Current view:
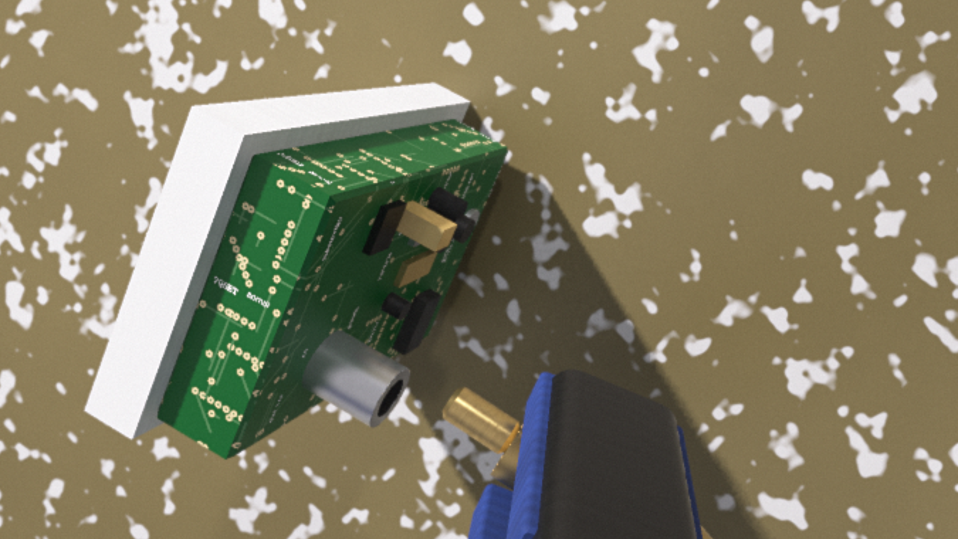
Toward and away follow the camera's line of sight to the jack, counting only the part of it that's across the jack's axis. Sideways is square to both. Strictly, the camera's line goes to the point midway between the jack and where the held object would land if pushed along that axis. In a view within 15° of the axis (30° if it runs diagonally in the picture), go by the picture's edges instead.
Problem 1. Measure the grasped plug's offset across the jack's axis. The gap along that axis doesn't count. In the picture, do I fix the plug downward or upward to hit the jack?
Fix it downward in the picture.

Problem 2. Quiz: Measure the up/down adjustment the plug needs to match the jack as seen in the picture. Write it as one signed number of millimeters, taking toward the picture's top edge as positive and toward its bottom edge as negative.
-4.0 mm

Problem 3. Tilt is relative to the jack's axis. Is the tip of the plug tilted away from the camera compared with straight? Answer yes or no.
no

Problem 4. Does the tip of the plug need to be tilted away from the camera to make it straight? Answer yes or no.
yes

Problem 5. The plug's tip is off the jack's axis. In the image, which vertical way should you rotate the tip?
Down

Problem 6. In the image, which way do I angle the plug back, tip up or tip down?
Tip down

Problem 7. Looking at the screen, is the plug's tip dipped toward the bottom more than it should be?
No

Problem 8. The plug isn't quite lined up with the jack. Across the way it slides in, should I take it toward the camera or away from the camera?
away
